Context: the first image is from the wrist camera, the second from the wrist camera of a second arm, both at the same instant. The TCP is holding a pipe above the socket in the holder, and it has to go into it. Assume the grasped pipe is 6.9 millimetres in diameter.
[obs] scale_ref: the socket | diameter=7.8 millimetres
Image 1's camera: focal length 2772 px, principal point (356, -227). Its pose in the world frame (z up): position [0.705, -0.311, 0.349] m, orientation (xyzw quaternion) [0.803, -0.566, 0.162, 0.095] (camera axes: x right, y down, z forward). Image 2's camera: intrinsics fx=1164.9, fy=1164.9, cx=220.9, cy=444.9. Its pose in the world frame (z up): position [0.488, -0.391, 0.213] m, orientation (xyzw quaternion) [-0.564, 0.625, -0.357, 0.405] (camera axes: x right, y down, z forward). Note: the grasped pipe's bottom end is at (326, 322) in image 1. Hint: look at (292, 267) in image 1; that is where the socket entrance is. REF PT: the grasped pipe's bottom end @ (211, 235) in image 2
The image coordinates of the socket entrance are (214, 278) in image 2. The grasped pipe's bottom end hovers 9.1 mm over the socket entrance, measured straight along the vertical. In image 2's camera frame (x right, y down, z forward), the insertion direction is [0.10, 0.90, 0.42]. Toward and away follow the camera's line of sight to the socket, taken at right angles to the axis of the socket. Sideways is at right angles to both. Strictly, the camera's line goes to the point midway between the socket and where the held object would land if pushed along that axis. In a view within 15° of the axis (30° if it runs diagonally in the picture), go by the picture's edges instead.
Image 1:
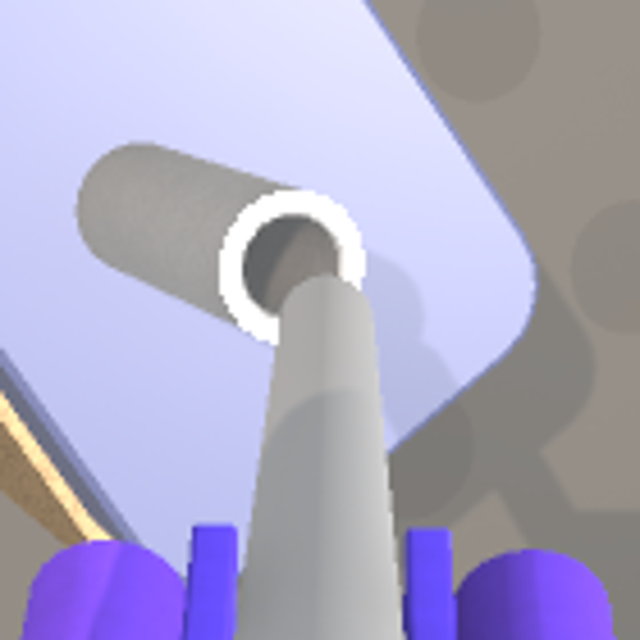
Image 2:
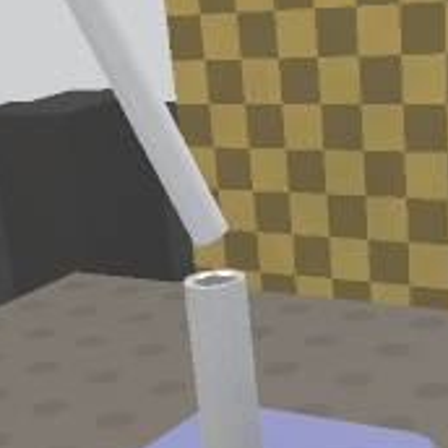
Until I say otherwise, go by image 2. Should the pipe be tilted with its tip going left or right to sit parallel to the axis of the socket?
left
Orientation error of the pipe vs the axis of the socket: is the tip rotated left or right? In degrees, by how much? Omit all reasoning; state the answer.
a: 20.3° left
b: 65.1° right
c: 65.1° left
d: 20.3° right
d
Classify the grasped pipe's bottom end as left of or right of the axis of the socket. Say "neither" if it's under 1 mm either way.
neither
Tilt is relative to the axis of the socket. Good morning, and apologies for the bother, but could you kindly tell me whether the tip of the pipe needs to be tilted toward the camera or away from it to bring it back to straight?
Toward
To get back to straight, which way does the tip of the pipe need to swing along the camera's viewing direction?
Toward the camera
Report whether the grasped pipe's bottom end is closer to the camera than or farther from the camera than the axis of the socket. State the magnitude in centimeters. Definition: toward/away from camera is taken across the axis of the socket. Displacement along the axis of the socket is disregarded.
0.3 cm closer
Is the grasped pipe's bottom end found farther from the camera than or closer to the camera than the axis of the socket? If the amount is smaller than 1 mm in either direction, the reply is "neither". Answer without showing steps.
closer
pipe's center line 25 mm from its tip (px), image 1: (325, 377)
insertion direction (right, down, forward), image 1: [-0.37, 0.03, 0.93]
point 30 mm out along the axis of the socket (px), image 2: (196, 116)
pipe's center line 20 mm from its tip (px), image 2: (160, 137)
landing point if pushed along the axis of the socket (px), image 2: (216, 283)
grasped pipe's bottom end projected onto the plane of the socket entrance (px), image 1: (283, 303)
